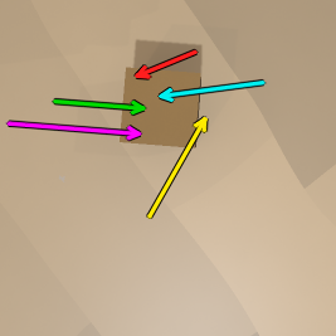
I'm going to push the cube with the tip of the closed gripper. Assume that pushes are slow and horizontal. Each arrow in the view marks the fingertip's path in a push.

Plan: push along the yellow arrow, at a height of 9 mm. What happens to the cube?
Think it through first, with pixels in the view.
The push goes from (149, 216) to (204, 119).
In the view, it goes mostly up.
The center of mass is at (163, 110).
The push's line passes right of the center of mass.
Pushing up, right of the center of mass, turns it counterclockwise.
Answer: It slides, and turns counterclockwise by about 45° (seen from above).
